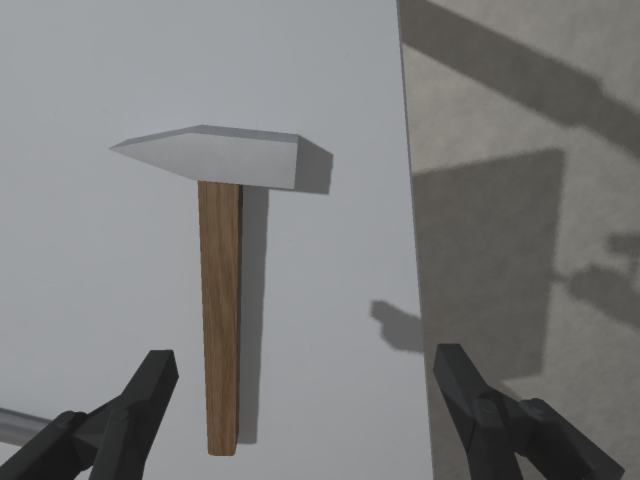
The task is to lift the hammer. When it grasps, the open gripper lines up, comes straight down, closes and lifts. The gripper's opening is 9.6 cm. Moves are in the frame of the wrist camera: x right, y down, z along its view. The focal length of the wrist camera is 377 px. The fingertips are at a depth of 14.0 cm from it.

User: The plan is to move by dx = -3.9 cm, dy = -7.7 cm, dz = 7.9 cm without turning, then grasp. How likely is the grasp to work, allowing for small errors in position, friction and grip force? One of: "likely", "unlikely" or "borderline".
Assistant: likely

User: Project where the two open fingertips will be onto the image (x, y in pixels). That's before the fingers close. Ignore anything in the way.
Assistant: (161, 186) and (327, 185)

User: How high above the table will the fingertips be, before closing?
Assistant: 1.5 cm

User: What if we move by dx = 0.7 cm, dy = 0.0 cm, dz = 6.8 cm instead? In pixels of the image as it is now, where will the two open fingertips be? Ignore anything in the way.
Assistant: (236, 323) and (409, 319)

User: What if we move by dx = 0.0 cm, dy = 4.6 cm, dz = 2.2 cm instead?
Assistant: (196, 455) and (419, 448)

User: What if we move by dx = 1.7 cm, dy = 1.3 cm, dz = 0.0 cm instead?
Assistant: (221, 400) and (479, 393)

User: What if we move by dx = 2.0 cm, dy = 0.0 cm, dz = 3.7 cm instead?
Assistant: (250, 338) and (454, 333)
